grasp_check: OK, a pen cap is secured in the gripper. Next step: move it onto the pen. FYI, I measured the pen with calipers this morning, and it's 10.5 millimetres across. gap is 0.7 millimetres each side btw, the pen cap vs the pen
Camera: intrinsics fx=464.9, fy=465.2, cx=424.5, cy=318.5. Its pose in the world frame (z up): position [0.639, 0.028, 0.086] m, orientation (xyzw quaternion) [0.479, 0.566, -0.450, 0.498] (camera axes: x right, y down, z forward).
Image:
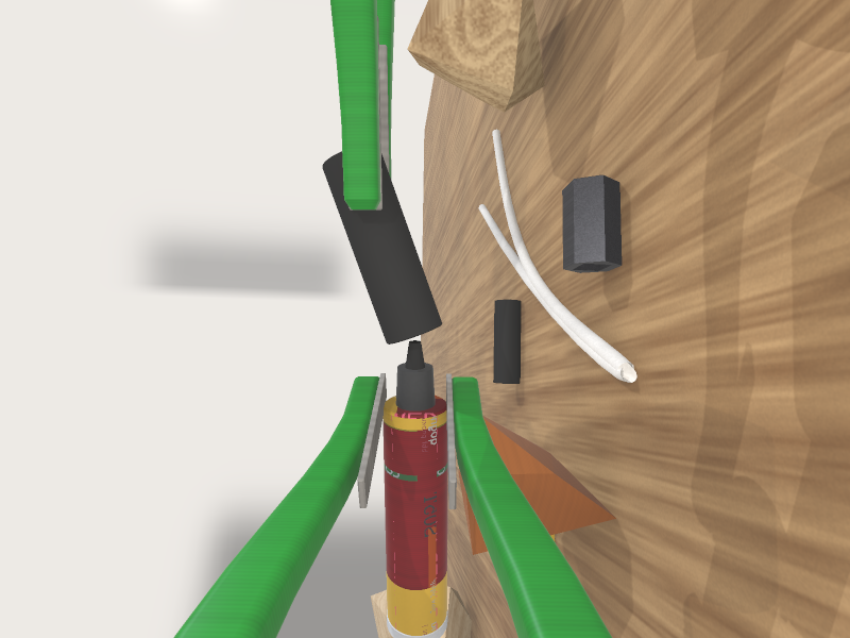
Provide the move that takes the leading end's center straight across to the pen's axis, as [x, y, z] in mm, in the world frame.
[-0.2, -2.8, -0.2]
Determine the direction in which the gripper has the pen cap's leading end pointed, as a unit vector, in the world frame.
[0.92, 0.09, -0.37]
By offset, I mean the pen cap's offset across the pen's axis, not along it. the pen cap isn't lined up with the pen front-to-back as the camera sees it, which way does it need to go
back, away from the camera
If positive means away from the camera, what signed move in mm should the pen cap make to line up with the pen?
+3 mm
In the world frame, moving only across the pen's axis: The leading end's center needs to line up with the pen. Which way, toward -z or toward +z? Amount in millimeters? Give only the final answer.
0 mm
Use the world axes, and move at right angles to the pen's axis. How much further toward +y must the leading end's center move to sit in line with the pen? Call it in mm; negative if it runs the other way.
-3
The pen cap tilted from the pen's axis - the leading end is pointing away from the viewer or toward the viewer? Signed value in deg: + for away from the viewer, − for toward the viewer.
-8
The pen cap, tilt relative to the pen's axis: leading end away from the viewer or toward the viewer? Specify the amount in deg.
toward, 8 degrees
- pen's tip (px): (415, 341)
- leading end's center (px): (414, 334)
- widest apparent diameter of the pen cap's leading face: 59 px
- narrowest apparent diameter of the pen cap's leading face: 5 px
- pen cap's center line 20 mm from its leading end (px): (387, 259)
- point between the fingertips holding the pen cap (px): (371, 210)
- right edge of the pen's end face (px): (421, 341)
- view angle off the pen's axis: 76 degrees
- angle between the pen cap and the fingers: 21 degrees
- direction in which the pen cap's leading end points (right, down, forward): [0.34, 0.94, 0.07]
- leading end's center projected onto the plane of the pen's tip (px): (414, 344)
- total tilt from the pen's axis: 21 degrees
